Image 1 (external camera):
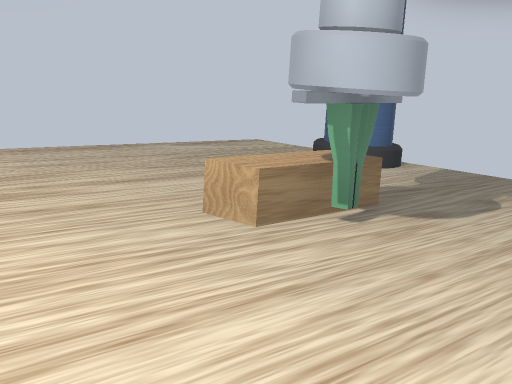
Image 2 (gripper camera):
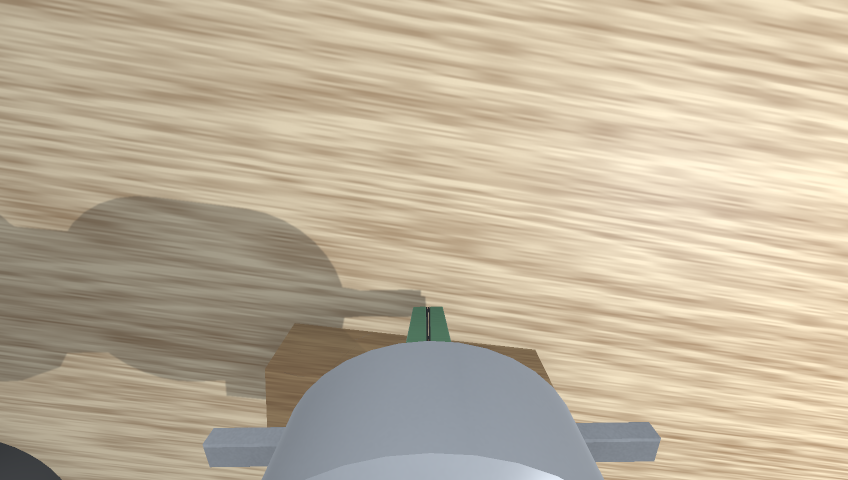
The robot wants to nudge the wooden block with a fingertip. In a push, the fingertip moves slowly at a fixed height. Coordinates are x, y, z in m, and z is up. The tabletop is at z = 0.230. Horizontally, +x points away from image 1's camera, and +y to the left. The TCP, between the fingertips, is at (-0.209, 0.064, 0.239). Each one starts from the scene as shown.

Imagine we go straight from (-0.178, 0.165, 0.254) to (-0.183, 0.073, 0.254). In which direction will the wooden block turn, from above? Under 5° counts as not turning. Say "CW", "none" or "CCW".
CCW

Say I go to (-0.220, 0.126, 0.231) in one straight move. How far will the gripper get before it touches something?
About 0.019 m

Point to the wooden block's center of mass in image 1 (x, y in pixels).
(298, 183)

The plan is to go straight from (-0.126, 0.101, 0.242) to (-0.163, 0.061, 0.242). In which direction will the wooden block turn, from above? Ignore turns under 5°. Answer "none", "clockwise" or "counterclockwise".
clockwise

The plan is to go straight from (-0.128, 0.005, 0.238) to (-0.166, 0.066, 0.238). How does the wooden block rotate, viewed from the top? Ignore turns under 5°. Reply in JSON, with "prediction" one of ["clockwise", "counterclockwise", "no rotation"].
{"prediction": "no rotation"}

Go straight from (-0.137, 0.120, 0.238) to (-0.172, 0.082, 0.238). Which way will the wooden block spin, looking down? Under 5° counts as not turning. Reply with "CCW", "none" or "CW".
CW

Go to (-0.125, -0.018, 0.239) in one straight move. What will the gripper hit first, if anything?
Nothing

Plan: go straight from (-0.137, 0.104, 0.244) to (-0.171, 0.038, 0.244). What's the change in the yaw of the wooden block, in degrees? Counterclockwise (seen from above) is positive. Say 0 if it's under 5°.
-44

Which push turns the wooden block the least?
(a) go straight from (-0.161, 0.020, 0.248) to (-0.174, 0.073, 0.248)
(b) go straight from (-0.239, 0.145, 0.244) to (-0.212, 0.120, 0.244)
(b)
